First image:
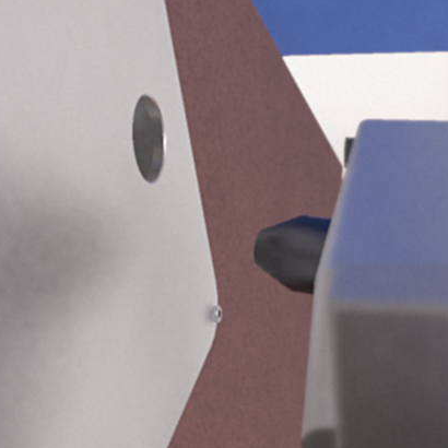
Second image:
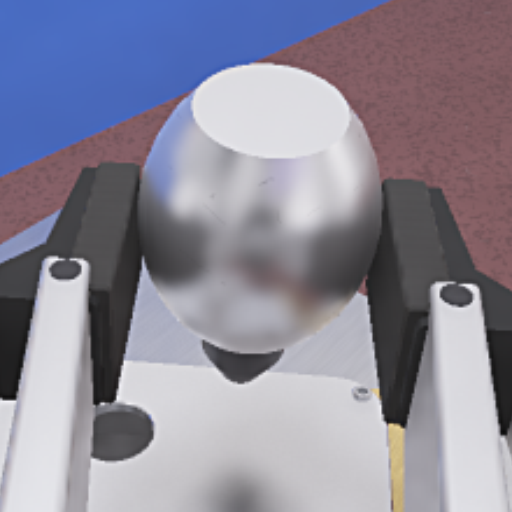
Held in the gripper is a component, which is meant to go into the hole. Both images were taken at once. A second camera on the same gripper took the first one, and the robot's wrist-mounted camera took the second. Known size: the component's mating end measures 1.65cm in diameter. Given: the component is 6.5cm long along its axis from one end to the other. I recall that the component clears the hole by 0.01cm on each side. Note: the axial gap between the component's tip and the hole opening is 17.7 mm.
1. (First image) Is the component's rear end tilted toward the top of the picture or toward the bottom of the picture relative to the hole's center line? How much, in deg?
8° down
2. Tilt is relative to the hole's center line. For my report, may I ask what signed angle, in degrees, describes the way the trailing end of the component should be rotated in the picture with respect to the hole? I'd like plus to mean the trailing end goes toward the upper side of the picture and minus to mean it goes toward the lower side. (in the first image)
+8°
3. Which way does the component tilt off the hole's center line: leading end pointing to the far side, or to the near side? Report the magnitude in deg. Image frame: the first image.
6° to the far side
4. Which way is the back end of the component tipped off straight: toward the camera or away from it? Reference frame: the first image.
The back end is tipped toward the camera.
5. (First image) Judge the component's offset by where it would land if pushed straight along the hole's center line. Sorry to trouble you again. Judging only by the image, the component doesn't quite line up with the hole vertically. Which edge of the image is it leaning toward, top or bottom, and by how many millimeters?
Bottom, 22.2 mm
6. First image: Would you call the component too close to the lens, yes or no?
No
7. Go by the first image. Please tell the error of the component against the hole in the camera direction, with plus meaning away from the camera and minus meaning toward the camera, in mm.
+14.6 mm
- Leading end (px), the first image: (260, 247)
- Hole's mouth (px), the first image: (150, 139)
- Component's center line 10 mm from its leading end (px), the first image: (305, 254)
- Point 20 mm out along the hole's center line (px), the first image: (250, 137)
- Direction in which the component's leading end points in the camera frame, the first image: [-0.97, -0.14, 0.18]
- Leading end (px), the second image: (239, 367)
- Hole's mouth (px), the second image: (114, 430)
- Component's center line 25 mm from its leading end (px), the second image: (249, 283)
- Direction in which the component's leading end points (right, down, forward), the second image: [-0.04, 0.72, 0.69]
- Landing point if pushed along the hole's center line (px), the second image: (238, 429)
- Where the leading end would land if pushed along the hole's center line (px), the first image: (179, 247)
